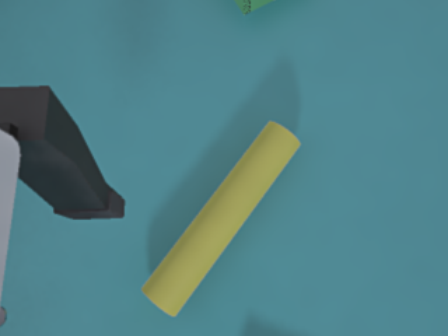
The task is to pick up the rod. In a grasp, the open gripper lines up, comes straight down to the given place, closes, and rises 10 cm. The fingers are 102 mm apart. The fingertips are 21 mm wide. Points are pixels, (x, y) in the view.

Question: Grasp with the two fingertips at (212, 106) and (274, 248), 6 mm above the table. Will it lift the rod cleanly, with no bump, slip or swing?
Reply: Yes.
